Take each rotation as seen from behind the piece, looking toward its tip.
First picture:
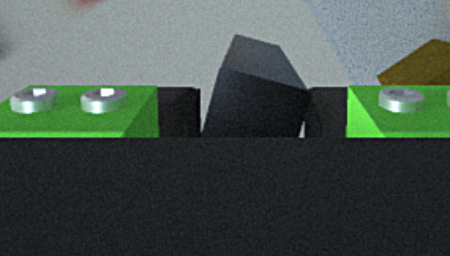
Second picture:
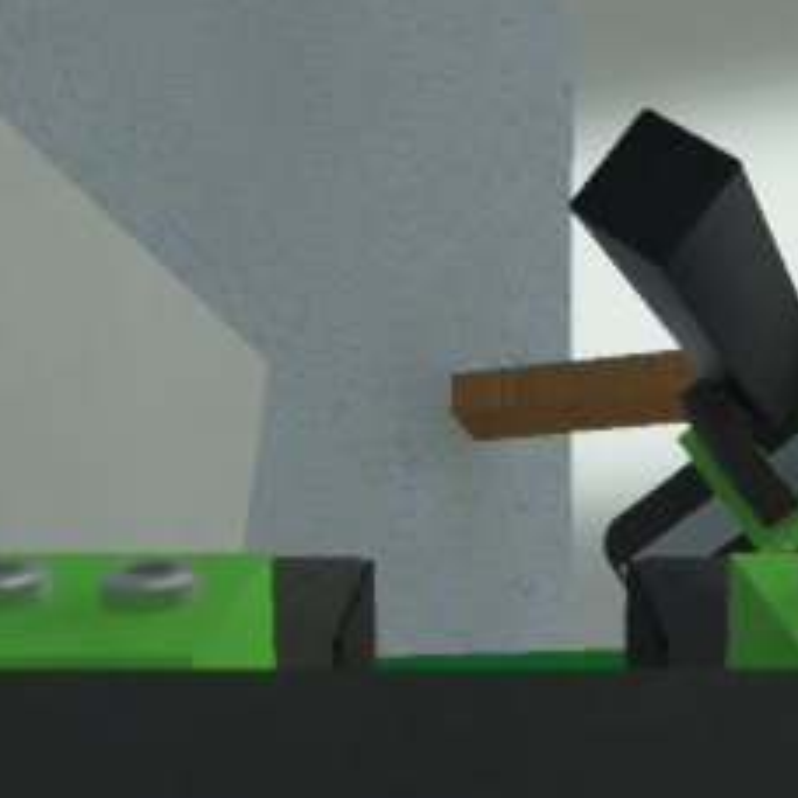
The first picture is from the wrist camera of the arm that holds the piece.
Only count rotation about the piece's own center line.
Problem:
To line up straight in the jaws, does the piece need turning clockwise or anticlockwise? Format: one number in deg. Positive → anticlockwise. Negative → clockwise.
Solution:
15
